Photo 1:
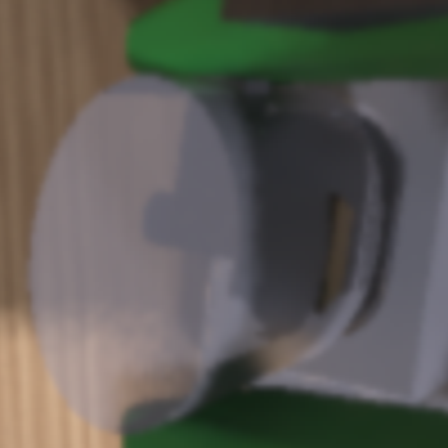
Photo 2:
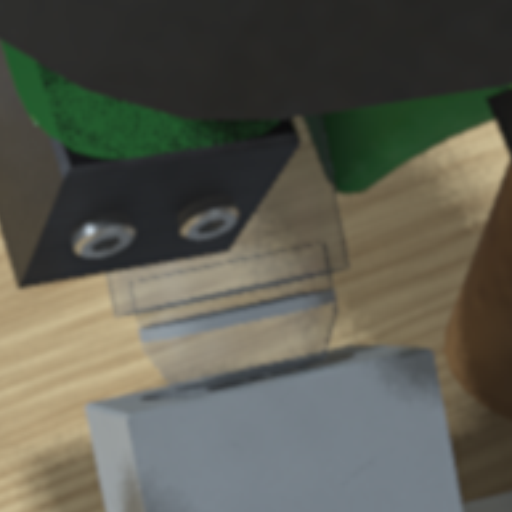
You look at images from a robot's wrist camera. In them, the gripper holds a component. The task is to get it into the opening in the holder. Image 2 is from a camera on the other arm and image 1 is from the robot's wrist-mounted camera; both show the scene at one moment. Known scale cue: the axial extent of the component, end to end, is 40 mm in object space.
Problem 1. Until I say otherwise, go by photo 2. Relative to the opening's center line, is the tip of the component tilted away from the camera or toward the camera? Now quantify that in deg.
0°
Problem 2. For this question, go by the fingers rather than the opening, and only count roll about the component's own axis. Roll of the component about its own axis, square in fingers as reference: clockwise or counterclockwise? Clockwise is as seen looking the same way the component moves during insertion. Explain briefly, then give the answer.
Across its tip, its midline runs from (175, 391) to (321, 358)
Square in the fingers, that would run from (179, 391) to (316, 358)
So it's rolled about 8° clockwise
Answer: clockwise
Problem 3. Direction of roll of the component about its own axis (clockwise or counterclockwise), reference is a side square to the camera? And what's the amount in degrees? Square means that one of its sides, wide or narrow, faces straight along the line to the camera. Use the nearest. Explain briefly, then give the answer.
Across its tip, its midline runs from (175, 391) to (321, 358)
Square to the camera, that would run from (173, 389) to (325, 359)
So it's rolled about 16° counterclockwise
Answer: counterclockwise, 16°
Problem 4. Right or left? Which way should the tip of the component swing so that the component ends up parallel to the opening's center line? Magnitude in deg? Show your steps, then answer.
Tip at (249, 374)
10 mm back along its center line: (229, 275)
If it were straight, that would be at (229, 275)
The difference has a component of 0.1 px left
At about 10.15 px/mm, that's 0.1 / 10.15 = 0.0 mm
Its tail end leans asin(0.0 / 10) = 0° that way
Answer: 0°
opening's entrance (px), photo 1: (328, 219)
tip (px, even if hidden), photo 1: (327, 219)
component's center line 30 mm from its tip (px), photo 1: (192, 245)
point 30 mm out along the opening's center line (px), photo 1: (193, 244)
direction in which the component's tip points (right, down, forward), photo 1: [0.37, -0.04, 0.93]
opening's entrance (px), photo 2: (249, 376)
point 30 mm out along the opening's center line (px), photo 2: (191, 75)
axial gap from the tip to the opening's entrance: 0.2 mm
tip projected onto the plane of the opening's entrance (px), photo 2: (249, 376)
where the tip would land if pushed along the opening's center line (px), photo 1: (327, 219)
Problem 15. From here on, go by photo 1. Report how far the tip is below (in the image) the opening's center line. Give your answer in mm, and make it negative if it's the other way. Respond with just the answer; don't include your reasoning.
0.0
